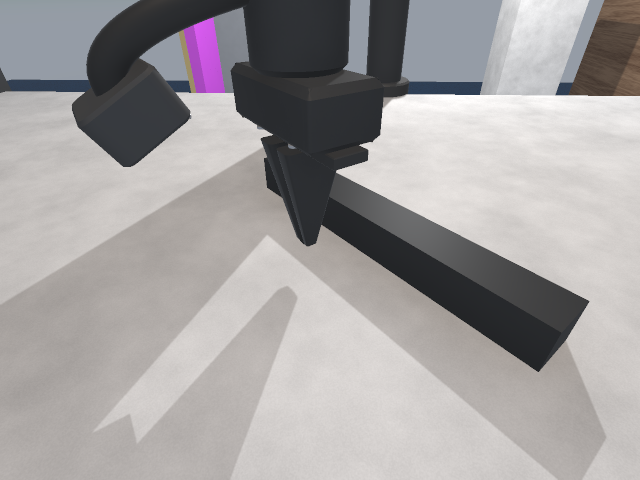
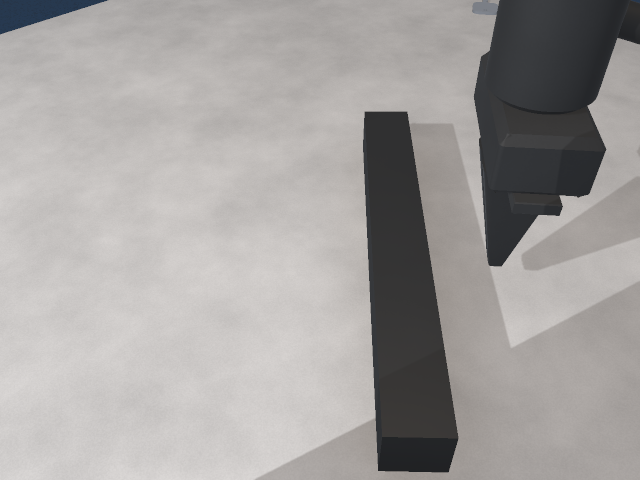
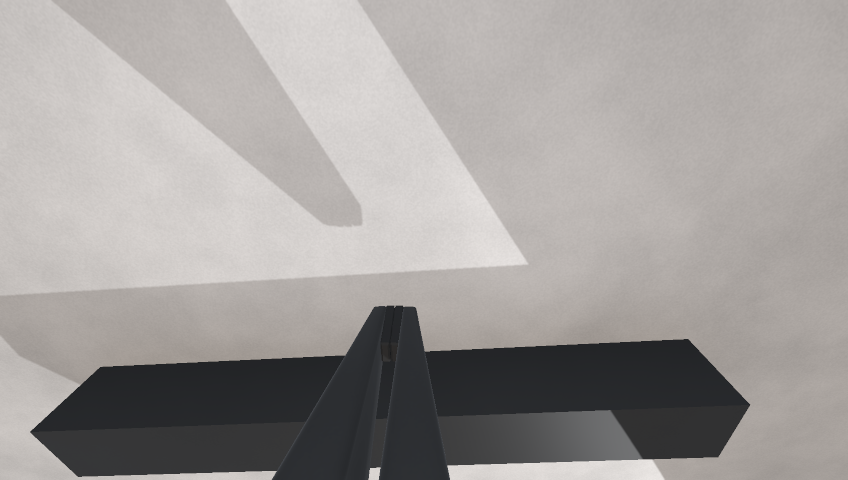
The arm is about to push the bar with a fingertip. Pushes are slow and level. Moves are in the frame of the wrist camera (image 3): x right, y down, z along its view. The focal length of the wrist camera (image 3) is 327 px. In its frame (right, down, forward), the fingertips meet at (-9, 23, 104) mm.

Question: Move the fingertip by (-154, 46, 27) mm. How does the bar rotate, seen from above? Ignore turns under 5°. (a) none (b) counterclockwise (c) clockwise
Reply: a

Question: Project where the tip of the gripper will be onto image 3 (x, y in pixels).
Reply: (15, 412)

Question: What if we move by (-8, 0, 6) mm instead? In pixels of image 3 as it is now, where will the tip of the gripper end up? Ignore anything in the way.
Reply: (374, 309)

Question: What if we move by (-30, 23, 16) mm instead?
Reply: (316, 365)

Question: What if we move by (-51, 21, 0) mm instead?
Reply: (236, 378)

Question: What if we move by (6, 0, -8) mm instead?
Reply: (414, 319)

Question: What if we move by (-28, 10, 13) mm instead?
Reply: (321, 332)
